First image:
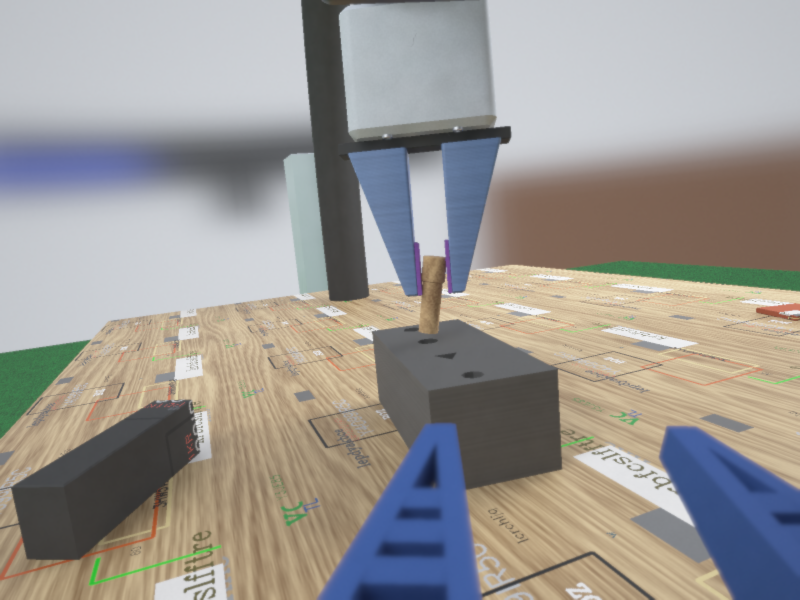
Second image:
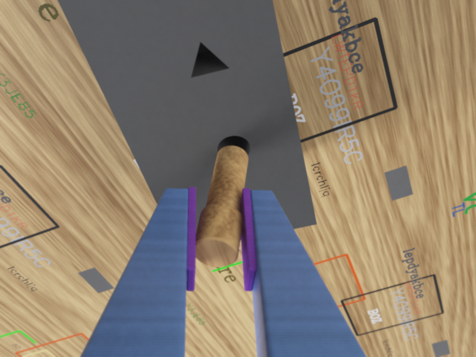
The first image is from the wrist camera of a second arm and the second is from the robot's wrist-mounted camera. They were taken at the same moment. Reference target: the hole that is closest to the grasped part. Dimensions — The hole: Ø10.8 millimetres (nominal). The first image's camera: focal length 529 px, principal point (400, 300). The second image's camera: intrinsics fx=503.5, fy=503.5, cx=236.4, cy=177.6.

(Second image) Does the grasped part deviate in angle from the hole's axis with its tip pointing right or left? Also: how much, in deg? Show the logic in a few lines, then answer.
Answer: Tip at (232, 158)
30 mm back along its center line: (219, 228)
If it were straight, that would be at (238, 226)
The difference has a component of 18.9 px left
At about 3.65 px/mm, that's 18.9 / 3.65 = 5.2 mm
Its tail end leans asin(5.2 / 30) = 10° that way, so its tip points right
Answer: Right, 10°
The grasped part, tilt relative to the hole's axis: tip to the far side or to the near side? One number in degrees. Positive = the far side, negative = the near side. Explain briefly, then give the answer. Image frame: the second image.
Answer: Tip at (232, 158)
30 mm back along its center line: (219, 228)
If it were straight, that would be at (238, 226)
The difference has a component of 1.2 px to the far side
At about 2.52 px/mm, that's 1.2 / 2.52 = 0.5 mm
Its tail end leans asin(0.5 / 30) = 1° that way, so its tip points to the near side
Answer: -1
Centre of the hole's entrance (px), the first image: (427, 341)
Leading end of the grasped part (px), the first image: (428, 331)
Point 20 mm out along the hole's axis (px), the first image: (424, 303)
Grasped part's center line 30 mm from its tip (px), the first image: (433, 274)
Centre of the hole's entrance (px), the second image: (233, 149)
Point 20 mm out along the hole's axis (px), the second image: (237, 190)
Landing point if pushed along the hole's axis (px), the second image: (231, 148)
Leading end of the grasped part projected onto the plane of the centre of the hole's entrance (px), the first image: (429, 341)
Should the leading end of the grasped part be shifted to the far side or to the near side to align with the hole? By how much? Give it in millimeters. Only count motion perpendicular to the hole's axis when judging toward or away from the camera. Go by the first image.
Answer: Far side, 0.3 mm
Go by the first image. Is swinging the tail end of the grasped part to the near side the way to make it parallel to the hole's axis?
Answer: Yes
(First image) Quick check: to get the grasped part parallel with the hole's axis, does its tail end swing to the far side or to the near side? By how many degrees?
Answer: Near side, 2°
